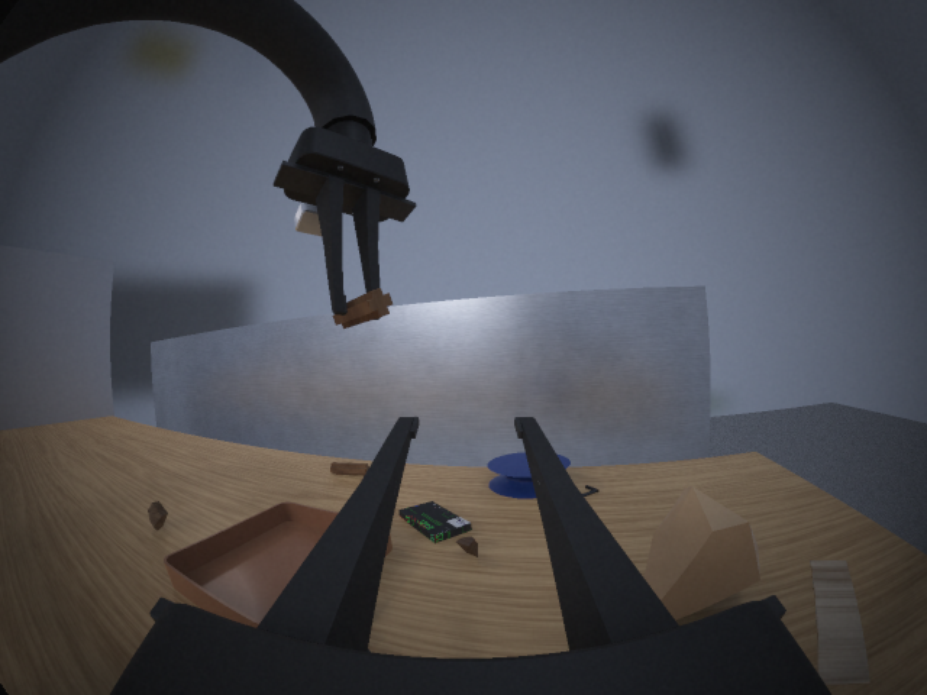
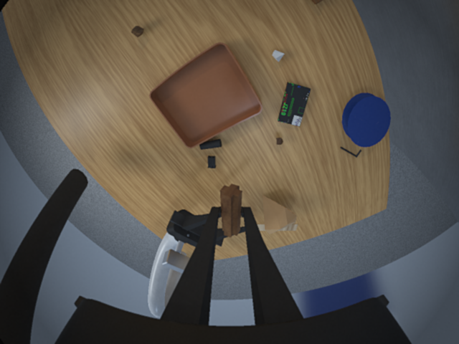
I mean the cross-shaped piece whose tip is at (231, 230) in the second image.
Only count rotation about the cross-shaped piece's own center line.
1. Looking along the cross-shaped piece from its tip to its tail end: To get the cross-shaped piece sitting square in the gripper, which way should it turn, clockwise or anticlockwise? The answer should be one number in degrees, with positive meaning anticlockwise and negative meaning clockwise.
-26
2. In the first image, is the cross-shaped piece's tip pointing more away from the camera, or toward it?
Toward
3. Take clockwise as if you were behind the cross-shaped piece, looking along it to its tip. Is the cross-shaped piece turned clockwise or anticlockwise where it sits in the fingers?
Clockwise
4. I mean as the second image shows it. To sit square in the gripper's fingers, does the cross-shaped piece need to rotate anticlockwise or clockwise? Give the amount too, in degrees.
Anticlockwise, 26°
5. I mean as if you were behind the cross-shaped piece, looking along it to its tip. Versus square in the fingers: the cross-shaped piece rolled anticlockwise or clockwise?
Clockwise
